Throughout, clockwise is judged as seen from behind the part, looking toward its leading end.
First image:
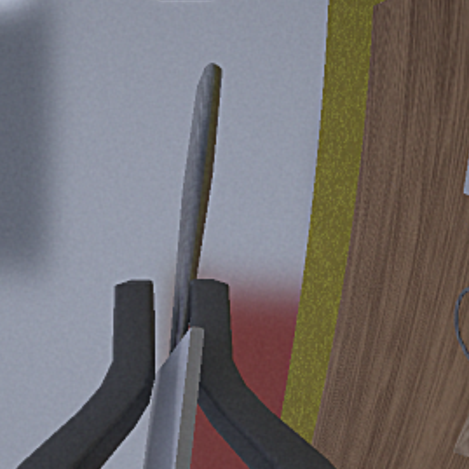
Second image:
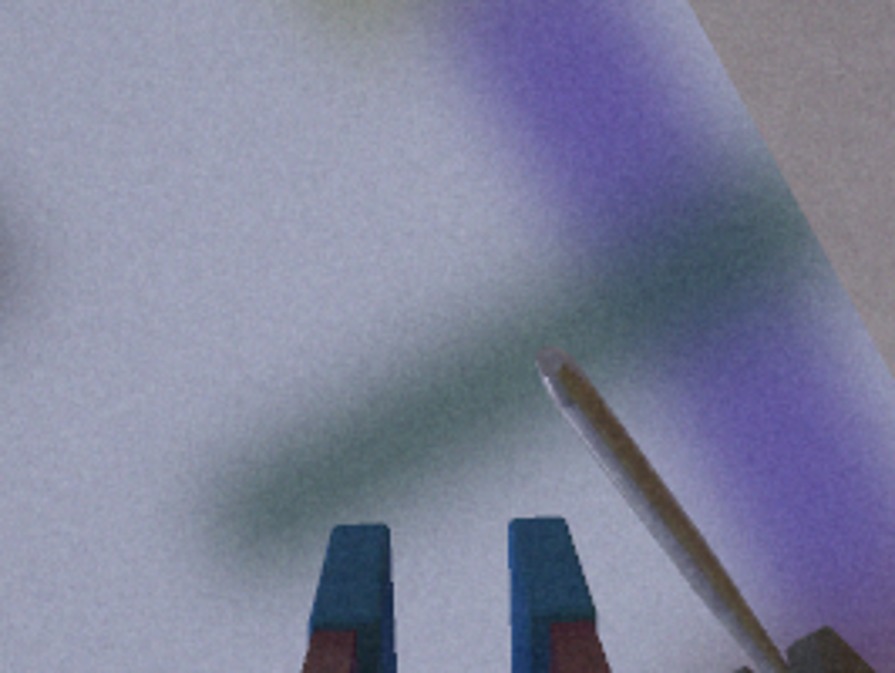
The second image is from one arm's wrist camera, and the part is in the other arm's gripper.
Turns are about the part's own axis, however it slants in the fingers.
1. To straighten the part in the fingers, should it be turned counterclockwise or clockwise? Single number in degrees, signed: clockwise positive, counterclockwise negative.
-14
